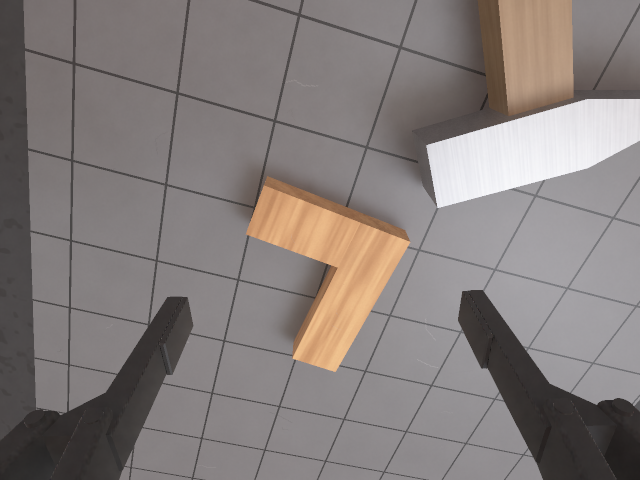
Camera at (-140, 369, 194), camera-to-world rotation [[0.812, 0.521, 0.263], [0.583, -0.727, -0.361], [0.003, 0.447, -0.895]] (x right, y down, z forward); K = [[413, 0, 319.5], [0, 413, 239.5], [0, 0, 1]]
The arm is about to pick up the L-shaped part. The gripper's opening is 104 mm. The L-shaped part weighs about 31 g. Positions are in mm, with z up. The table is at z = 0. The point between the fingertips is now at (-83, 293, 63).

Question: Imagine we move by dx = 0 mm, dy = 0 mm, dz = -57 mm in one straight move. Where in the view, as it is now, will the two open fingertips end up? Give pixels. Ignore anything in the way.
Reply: (221, 244) and (425, 239)

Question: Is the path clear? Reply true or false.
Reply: true
